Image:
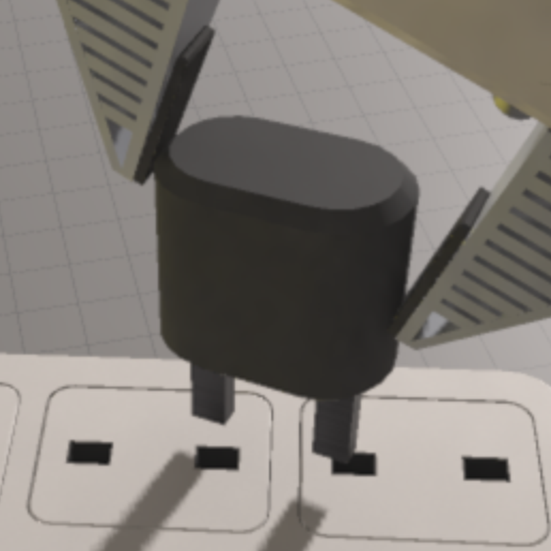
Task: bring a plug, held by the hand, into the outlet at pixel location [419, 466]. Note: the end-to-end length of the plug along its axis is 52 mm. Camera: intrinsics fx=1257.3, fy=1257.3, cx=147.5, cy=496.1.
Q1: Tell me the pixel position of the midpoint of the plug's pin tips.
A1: x=272, y=434
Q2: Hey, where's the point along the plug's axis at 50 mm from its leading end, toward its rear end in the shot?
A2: x=284, y=173
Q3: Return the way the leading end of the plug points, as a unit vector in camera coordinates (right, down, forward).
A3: [0.04, 0.69, 0.72]
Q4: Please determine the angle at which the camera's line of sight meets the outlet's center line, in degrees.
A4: 42°
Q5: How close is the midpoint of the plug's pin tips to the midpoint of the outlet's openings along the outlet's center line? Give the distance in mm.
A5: 4.4 mm
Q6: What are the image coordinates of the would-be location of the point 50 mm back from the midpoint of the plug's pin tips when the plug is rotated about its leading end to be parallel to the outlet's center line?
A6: x=285, y=188
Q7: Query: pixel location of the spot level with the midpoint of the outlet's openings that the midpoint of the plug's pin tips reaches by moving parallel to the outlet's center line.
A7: x=271, y=451
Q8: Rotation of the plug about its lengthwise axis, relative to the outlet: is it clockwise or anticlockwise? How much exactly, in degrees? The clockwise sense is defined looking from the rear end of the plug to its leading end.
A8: clockwise, 22°
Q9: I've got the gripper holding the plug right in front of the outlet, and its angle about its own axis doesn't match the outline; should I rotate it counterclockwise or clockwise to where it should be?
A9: Rotate it 22° counterclockwise.
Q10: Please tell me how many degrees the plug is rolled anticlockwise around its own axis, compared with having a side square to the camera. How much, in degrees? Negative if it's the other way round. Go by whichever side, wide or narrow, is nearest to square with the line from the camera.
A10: -21
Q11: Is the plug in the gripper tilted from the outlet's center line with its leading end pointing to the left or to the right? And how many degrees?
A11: right, 1°
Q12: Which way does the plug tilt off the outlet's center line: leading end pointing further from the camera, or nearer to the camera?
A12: nearer
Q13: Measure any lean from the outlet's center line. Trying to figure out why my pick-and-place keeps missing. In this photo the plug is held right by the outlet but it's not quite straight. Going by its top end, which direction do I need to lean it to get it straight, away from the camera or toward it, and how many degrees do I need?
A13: Toward the camera, 4°
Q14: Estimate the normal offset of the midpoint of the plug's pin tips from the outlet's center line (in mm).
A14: 25.0 mm
